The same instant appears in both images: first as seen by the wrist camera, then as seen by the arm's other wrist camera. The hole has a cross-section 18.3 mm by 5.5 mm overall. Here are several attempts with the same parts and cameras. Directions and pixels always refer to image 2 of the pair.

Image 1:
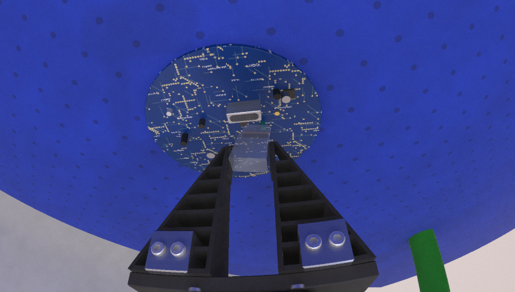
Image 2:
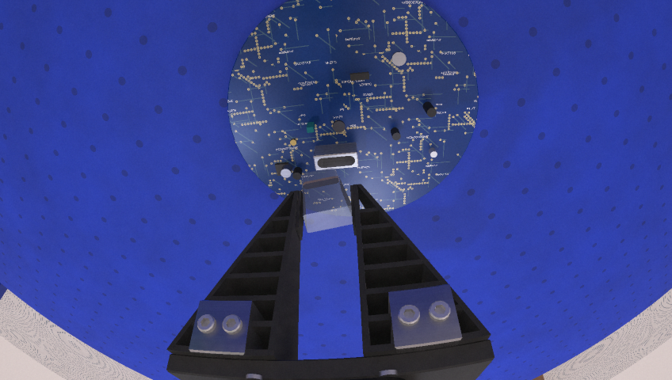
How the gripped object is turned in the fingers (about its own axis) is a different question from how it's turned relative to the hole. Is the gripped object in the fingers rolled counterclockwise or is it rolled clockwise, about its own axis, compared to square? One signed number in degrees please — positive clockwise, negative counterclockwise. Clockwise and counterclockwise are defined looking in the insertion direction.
1
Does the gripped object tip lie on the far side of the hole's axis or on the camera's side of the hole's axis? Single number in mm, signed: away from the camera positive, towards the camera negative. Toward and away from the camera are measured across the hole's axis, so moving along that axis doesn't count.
1
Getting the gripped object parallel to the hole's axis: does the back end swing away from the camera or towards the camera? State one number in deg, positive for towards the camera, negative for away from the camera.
5
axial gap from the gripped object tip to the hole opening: 9 mm

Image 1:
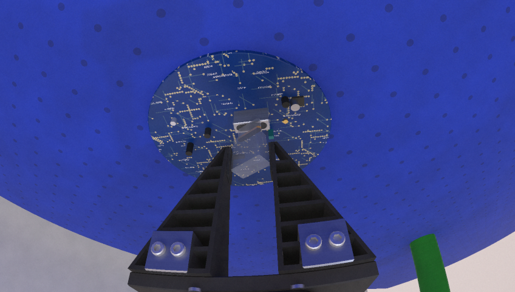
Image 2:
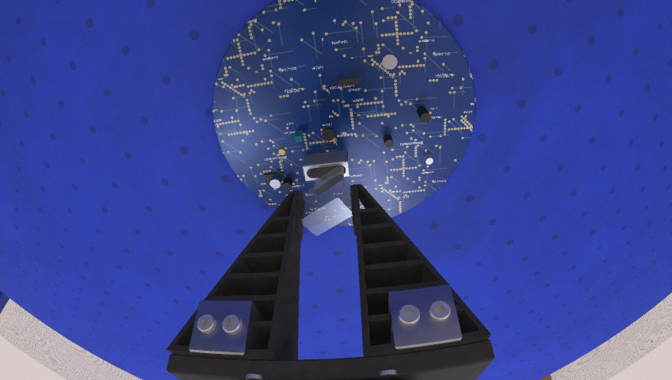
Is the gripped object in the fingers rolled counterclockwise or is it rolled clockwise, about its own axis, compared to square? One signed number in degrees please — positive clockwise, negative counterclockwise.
-31
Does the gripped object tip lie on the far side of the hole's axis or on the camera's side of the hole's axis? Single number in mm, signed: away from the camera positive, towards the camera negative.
2
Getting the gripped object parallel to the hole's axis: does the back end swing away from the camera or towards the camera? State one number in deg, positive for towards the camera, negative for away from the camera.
0
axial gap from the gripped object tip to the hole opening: 0 mm

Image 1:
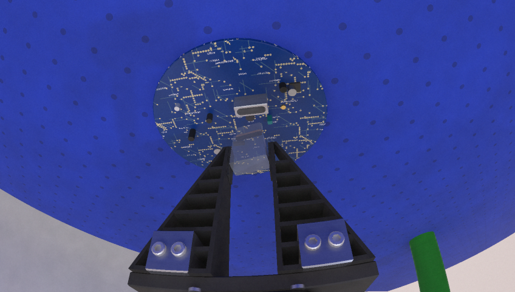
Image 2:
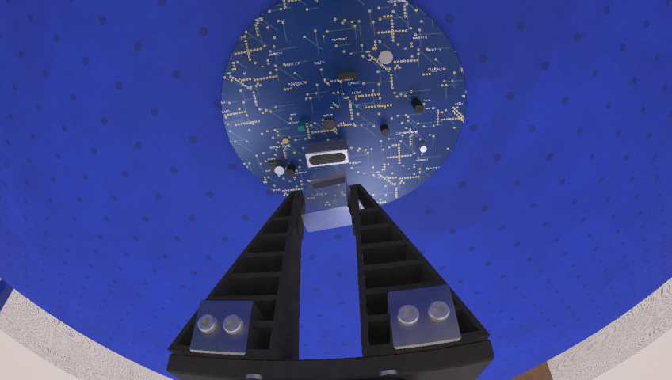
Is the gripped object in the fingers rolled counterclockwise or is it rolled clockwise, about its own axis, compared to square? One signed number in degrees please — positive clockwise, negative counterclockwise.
-9
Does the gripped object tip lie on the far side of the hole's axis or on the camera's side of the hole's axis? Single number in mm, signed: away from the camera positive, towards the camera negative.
-1
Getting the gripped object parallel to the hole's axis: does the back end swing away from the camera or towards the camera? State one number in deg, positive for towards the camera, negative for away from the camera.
4
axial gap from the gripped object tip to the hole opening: 14 mm

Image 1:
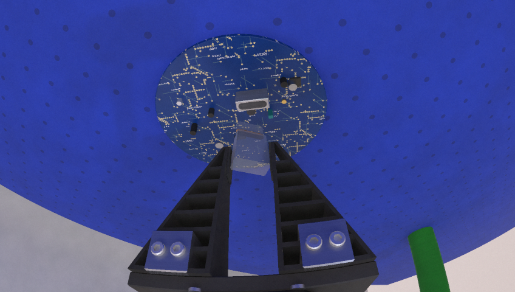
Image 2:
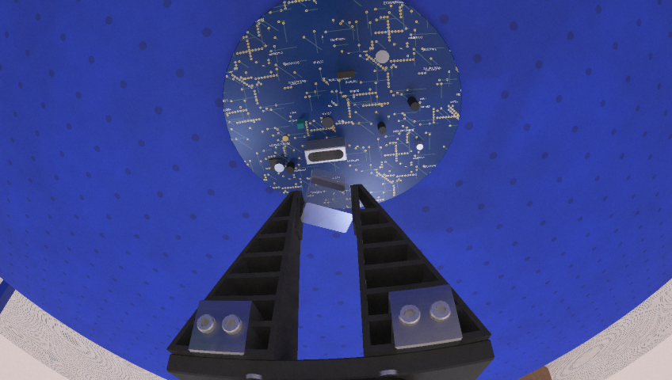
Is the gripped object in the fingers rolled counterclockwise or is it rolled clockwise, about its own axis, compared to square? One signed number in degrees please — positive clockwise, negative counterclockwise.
26
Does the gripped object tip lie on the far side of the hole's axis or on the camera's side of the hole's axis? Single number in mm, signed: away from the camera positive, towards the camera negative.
0
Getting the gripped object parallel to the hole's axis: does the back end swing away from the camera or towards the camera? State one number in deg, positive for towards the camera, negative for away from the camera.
1
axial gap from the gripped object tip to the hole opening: 18 mm

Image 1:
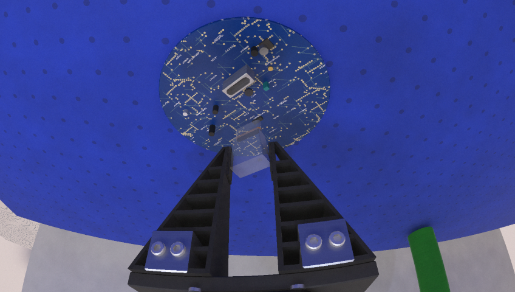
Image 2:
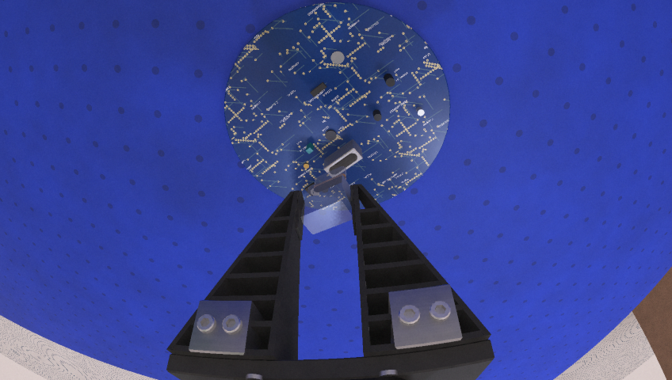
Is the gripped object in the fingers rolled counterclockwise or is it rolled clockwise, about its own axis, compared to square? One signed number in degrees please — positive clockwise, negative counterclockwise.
-22
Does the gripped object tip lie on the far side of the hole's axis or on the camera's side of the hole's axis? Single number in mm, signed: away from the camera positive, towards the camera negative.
-10
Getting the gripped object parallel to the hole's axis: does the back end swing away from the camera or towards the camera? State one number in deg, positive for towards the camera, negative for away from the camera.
2
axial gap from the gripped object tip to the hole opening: 26 mm

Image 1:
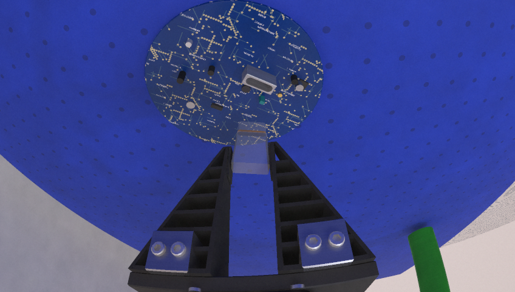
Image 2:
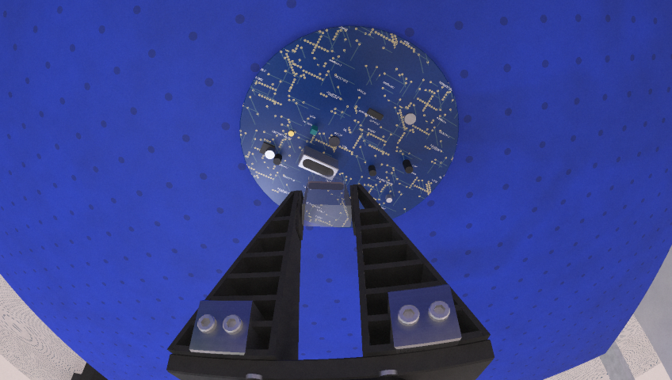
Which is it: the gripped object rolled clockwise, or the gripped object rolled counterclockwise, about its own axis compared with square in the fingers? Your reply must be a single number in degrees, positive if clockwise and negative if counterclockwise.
11
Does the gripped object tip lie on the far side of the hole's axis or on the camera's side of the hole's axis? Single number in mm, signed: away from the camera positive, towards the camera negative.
-9
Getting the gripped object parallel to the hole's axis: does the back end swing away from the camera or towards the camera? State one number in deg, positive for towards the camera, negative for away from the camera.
-2
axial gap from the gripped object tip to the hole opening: 25 mm
